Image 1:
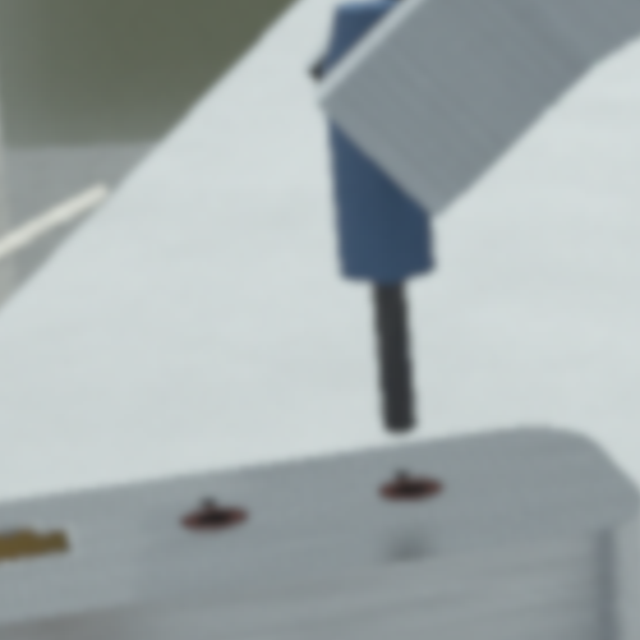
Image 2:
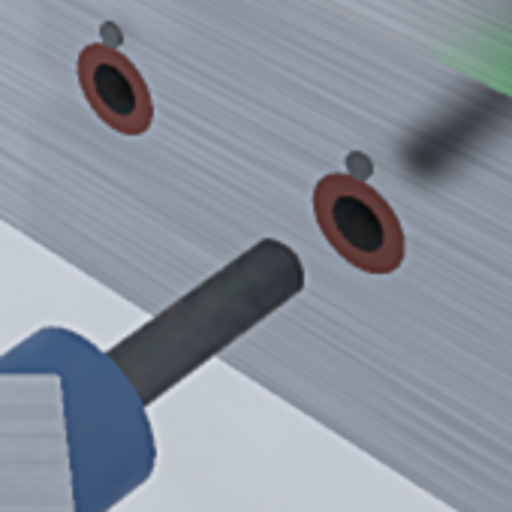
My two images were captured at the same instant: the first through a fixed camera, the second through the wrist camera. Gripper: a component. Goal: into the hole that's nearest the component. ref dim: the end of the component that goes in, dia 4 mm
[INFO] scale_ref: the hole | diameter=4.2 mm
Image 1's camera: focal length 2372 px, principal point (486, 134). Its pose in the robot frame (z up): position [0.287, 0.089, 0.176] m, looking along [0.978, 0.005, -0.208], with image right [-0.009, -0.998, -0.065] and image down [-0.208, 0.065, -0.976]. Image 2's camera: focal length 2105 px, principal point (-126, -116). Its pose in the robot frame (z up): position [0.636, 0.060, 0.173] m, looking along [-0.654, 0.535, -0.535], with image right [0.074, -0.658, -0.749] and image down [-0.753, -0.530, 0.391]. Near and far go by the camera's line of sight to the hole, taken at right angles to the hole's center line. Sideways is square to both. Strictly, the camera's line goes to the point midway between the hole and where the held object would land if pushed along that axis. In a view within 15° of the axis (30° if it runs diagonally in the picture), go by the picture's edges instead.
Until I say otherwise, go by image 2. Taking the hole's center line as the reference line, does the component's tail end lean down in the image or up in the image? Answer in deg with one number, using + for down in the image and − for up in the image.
-1
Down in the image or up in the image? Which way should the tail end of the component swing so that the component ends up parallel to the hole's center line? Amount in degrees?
1 deg down
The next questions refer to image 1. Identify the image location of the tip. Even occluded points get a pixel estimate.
(400, 430)
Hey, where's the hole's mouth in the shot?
(411, 489)
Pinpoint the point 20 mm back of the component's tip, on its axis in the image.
(386, 252)
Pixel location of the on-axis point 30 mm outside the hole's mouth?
(390, 223)
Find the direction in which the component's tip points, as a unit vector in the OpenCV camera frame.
[0.07, 0.98, 0.19]
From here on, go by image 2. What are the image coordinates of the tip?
(285, 261)
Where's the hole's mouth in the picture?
(358, 223)
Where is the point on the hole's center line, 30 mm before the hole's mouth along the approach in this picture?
(31, 472)
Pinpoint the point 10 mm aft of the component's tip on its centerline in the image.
(179, 339)
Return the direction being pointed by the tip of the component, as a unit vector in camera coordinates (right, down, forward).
[0.75, -0.37, 0.55]
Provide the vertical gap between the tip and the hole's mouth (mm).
6.6
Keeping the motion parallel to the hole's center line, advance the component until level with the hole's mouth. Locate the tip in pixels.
(351, 212)
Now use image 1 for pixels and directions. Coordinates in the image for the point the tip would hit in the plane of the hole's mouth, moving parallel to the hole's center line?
(404, 488)
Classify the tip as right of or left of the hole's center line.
Left
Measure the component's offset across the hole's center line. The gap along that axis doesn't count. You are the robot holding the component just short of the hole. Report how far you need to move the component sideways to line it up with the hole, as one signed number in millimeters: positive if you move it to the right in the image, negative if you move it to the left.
+0.7 mm
